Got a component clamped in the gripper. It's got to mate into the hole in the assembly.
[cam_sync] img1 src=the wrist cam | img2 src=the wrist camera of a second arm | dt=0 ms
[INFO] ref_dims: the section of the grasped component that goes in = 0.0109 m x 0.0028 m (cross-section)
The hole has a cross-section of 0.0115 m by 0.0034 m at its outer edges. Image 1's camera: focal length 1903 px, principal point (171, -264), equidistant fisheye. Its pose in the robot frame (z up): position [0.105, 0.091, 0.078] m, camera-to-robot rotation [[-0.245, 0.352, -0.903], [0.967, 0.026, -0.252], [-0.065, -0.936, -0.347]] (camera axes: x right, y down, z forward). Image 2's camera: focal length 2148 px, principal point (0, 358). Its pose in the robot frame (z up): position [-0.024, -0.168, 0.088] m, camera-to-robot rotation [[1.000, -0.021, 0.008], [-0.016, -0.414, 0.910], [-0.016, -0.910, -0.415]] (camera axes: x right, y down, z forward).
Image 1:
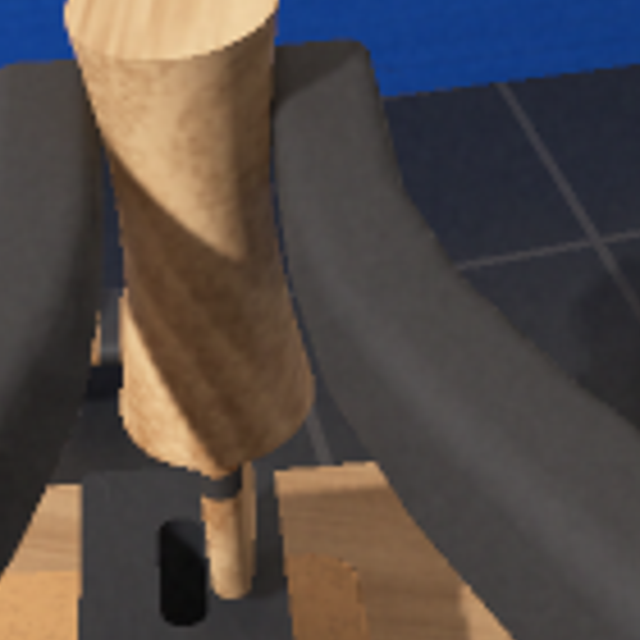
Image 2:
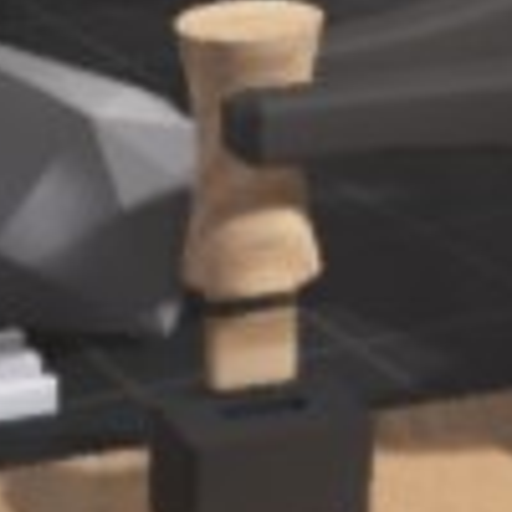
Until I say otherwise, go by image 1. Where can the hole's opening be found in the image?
(182, 571)
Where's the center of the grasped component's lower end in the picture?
(235, 550)
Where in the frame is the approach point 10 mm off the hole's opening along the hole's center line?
(173, 473)
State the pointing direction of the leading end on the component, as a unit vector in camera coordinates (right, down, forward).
[0.10, 0.95, 0.30]
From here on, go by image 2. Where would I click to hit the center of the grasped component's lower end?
(250, 379)
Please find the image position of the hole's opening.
(262, 407)
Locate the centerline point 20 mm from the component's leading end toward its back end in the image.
(249, 226)
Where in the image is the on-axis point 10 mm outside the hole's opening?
(265, 330)
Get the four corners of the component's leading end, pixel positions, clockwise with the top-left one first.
(206, 380), (288, 368), (295, 378), (212, 390)
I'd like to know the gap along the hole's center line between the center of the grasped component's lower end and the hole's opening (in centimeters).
0.2
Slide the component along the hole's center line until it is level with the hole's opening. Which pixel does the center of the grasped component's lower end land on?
(249, 394)
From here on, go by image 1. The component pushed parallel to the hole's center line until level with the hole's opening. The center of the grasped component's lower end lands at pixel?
(237, 568)
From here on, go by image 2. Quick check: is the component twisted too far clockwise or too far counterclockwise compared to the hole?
clockwise
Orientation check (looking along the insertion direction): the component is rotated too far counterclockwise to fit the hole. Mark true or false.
False
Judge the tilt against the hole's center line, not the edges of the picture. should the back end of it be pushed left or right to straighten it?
right
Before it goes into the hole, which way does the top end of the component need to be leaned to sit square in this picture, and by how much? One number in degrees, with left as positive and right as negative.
-2°
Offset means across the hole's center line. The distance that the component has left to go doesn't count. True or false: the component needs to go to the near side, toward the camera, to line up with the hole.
True
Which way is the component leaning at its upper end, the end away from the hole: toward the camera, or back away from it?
Toward the camera
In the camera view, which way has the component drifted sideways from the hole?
To the left
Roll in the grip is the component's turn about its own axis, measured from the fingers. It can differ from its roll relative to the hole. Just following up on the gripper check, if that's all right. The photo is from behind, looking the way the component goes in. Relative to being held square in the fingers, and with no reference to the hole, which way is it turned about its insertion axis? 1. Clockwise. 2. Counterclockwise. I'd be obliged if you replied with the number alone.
1
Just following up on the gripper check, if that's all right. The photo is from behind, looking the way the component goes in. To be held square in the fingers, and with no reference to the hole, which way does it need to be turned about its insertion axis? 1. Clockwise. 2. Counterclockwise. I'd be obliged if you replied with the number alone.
2
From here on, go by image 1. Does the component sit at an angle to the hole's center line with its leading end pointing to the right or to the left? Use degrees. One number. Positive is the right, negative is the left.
+2
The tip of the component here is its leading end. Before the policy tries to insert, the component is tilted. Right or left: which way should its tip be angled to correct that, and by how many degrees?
Left, 2 degrees
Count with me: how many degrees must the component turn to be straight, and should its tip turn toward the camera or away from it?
3 degrees, away from the camera.
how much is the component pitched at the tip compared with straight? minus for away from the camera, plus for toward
+3°
